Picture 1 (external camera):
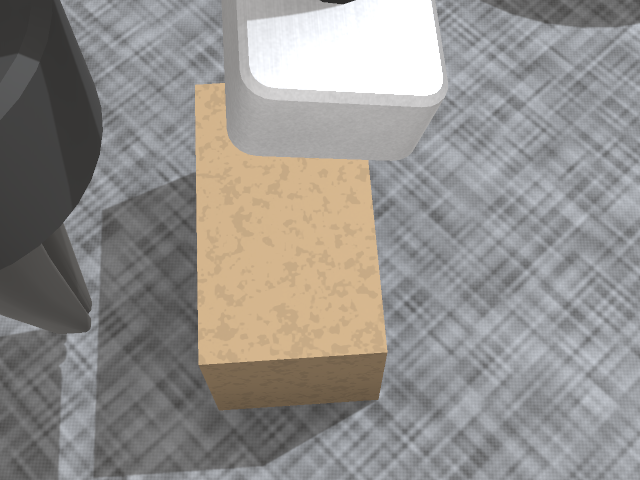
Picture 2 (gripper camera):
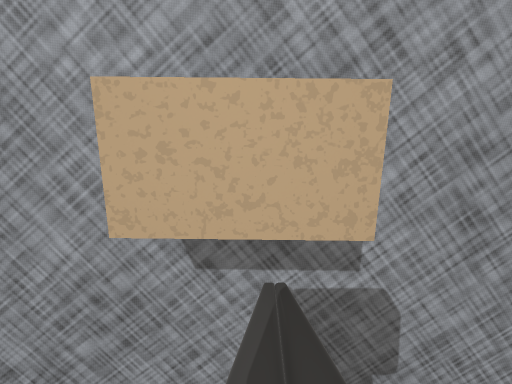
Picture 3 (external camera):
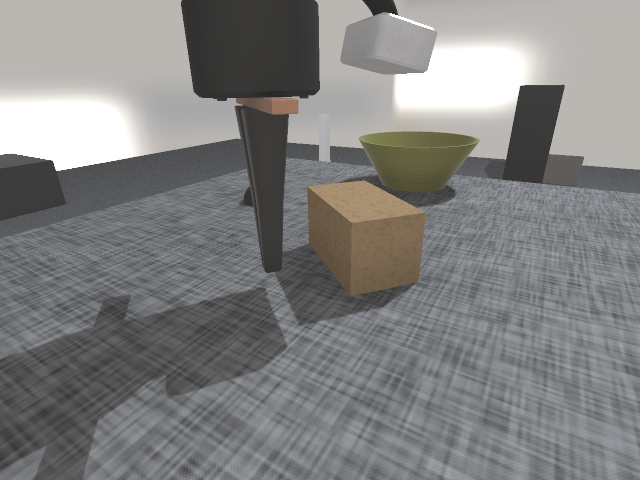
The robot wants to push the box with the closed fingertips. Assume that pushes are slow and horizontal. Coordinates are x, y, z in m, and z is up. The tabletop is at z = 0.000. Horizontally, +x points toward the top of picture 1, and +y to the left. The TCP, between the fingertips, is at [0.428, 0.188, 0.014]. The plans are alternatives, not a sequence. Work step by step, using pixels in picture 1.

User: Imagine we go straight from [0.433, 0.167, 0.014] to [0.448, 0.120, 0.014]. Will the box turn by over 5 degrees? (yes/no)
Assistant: Center of mass: [288, 245]
Path: [140, 303] to [281, 260]
The line of the push goes through the center of mass.
That leaves almost no lever to turn it.
Answer: no

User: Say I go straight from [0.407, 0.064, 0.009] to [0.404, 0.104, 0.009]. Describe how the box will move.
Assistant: Center of mass: [288, 245]
Path: [455, 383] to [329, 391]
Looking along the push, its line passes 0.045 m left of the center of mass.
Pushing on the left turns it clockwise.
Answer: It slides, and turns clockwise by about 20° (seen from above).

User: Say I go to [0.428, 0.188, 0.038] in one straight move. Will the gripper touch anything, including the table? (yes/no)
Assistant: Path of the gripper's tip: [74, 316] to [54, 290]
Height above the table: 0.014 m to 0.038 m
Nothing is in the way.
Answer: no

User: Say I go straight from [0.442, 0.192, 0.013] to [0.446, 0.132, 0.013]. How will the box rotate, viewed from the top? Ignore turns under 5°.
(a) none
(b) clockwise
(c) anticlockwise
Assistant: Center of mass: [288, 245]
Path: [69, 277] to [248, 265]
Looking along the push, its line passes 0.001 m right of the center of mass.
That leaves almost no lever to turn it.
Answer: a
